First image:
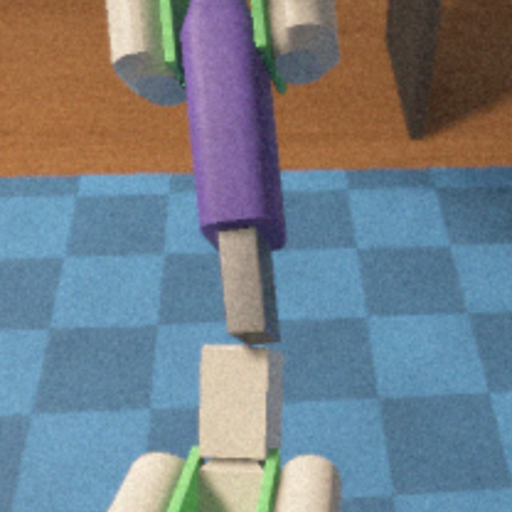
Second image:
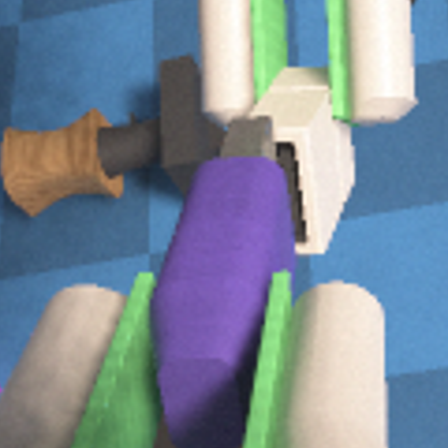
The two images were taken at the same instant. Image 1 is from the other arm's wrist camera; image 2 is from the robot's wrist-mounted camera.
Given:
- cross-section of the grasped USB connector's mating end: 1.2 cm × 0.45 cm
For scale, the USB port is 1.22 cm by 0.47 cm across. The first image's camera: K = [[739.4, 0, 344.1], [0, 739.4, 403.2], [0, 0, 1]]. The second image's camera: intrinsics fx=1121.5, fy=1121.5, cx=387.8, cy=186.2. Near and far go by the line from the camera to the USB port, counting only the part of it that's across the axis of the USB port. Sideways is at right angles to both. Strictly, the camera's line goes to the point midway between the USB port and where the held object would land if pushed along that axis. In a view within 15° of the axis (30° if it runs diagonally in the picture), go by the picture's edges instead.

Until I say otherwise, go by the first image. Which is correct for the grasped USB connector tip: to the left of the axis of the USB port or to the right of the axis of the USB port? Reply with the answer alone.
right
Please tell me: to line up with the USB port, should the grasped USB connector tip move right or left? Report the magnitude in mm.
left, 1.2 mm
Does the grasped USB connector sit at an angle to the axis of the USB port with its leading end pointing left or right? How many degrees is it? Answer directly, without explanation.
right, 7 degrees
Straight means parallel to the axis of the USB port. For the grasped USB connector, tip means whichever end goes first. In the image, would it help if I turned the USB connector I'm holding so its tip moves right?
No
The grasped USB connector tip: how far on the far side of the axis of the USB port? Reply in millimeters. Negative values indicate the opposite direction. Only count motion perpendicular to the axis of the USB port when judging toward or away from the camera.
-4.0
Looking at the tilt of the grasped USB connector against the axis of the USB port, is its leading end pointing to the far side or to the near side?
near side
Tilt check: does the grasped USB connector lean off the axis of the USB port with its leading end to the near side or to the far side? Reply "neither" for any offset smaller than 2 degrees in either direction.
near side
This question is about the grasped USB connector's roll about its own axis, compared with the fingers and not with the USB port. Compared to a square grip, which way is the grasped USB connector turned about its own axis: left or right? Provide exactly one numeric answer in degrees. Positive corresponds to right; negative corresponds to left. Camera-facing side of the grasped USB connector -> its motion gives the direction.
4
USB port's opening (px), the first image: (246, 349)
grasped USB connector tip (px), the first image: (255, 338)
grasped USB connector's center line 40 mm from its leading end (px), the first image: (224, 16)
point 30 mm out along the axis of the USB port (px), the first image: (252, 109)
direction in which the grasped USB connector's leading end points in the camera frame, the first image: [0.10, 0.99, -0.04]
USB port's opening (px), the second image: (280, 194)
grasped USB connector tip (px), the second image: (258, 167)
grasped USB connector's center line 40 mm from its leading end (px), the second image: (205, 392)
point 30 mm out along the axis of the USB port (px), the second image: (202, 336)
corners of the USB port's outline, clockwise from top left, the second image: (252, 143), (295, 141), (308, 244), (267, 245)
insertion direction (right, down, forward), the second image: [0.13, -0.40, 0.91]
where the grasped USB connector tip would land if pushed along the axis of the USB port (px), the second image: (260, 163)
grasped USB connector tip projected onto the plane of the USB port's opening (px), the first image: (255, 348)
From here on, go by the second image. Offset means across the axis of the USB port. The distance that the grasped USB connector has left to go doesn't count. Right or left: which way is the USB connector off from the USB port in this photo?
It's off to the left.
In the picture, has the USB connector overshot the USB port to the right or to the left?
It has overshot to the left.
